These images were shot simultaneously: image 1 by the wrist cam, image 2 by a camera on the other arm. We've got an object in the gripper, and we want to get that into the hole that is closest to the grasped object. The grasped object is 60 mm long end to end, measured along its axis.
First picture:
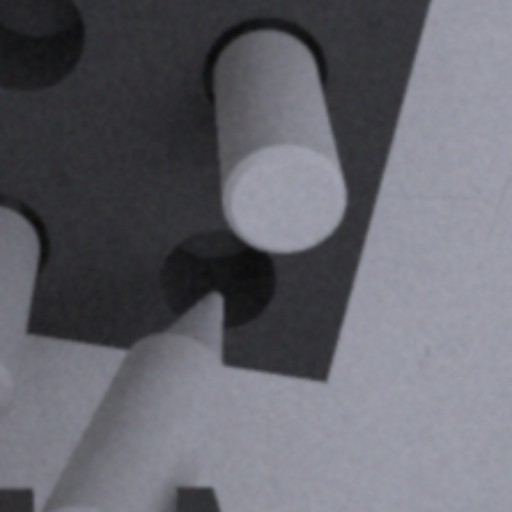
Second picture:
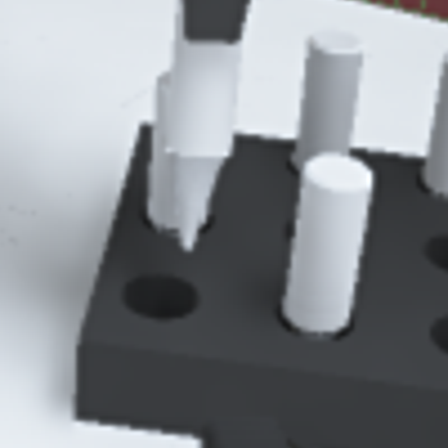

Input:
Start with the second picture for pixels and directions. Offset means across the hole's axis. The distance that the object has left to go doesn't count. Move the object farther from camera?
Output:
No
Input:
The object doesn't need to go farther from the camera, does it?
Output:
No, it doesn't.
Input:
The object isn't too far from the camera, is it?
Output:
Yes, it is.
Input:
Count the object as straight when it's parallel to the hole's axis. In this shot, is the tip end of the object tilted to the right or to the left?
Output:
It's tilted to the left.
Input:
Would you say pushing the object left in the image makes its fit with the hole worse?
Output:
No
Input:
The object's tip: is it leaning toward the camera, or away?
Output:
toward
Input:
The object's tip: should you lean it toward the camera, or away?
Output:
away
